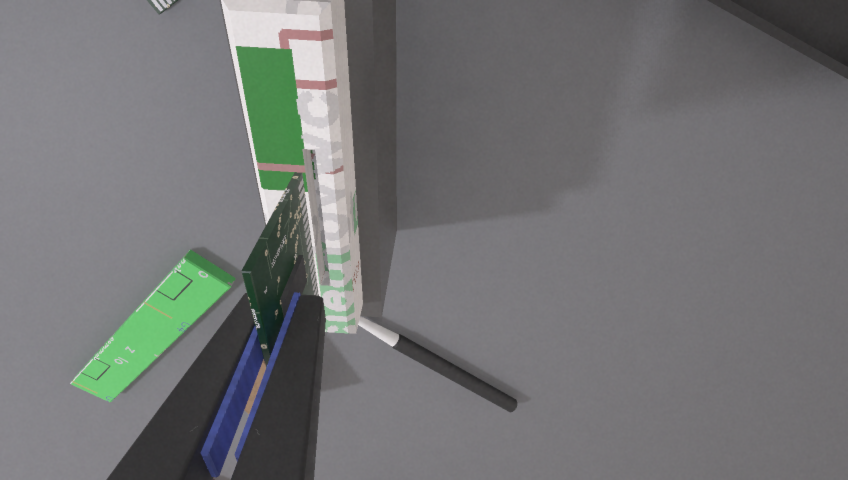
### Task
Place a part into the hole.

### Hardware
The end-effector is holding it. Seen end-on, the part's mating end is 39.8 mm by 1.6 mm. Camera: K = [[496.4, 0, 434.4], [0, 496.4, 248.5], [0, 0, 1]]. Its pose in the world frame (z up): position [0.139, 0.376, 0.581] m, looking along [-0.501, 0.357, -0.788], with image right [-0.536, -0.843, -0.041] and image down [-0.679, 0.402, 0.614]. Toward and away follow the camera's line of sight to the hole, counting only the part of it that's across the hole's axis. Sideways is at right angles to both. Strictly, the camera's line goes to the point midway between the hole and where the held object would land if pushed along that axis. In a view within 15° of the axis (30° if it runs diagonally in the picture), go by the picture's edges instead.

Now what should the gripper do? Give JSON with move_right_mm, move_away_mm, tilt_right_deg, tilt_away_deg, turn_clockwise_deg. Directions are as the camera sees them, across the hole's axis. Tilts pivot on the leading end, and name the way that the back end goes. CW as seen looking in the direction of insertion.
{"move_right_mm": -0.1, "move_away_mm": 0.1, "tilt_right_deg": 0, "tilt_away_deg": 0, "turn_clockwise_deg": 0}

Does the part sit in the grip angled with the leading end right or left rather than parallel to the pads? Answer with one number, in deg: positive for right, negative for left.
1

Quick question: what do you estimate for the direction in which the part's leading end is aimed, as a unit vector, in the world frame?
[0.00, 0.00, -1.00]

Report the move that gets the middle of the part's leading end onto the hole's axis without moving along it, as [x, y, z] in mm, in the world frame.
[0.0, 0.1, 0.0]
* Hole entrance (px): x=317, y=224
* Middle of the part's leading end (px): x=309, y=247
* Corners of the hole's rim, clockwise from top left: x=302, y=148, x=315, y=149, x=330, y=285, x=320, y=285
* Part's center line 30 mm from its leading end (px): x=270, y=345
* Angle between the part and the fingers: 1°
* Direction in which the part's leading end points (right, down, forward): [0.04, -0.61, 0.79]
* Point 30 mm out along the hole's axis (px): x=284, y=310
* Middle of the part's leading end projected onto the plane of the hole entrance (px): x=318, y=224
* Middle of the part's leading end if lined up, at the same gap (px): x=308, y=247
